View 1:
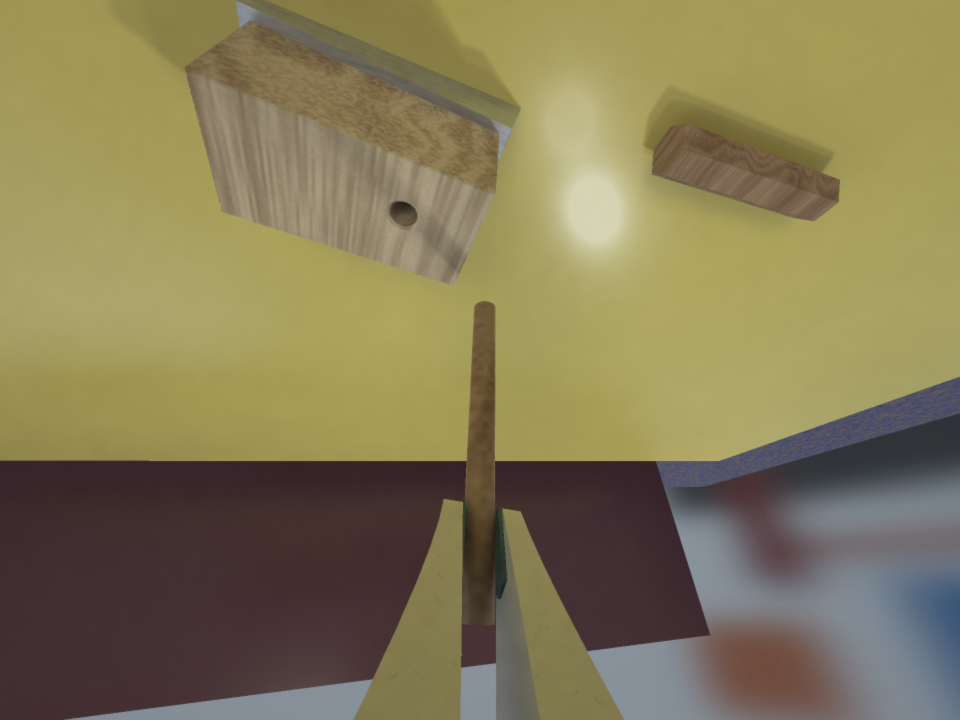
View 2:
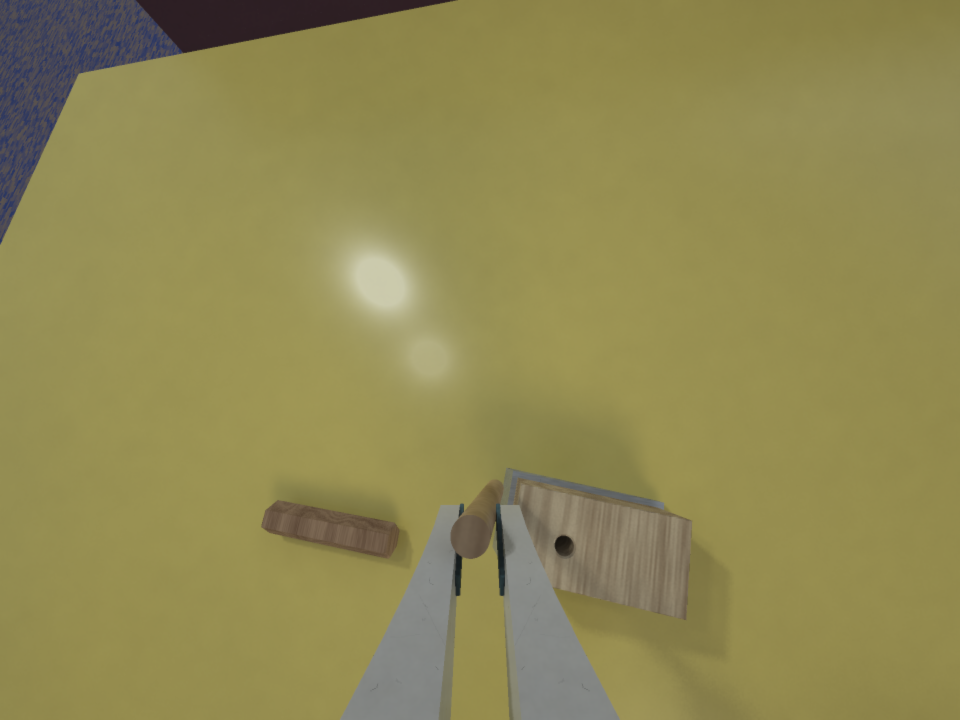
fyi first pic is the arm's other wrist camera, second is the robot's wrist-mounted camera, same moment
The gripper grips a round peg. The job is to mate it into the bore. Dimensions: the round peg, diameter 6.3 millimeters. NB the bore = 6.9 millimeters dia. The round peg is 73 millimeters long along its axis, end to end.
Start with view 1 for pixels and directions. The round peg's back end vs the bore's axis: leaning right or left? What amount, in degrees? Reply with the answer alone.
2 degrees right

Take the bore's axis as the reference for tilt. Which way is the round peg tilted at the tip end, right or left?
Left

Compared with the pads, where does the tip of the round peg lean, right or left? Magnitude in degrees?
5 degrees left

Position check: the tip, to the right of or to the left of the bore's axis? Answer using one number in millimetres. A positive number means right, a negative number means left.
25.3

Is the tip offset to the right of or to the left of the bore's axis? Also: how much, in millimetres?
25.3 mm right

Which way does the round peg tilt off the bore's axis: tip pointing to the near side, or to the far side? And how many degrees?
0 degrees

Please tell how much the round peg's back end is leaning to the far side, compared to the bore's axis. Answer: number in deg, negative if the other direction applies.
0

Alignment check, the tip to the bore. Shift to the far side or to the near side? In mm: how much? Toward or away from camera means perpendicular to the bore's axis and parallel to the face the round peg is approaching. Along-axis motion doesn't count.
19.4 mm to the near side

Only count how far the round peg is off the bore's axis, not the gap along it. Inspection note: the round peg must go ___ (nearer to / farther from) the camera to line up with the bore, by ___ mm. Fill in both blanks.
Nearer to, 19.4 mm

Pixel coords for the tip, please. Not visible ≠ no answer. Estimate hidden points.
(484, 308)

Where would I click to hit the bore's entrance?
(403, 215)

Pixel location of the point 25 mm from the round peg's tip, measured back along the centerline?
(482, 384)

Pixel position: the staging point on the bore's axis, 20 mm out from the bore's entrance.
(386, 272)

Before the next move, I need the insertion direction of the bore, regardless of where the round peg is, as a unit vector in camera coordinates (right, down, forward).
[0.06, -0.83, 0.55]

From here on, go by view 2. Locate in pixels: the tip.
(494, 488)

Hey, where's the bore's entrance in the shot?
(564, 546)

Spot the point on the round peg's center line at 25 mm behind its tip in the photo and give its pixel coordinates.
(490, 497)

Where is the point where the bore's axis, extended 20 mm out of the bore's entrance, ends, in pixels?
(575, 563)

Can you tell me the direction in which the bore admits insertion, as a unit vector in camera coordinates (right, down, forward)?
[0.06, 0.24, 0.97]

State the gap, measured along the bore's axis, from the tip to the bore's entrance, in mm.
7.6

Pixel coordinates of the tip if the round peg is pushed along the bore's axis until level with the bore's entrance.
(495, 486)

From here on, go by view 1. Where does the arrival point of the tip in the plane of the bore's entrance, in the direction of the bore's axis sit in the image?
(486, 289)
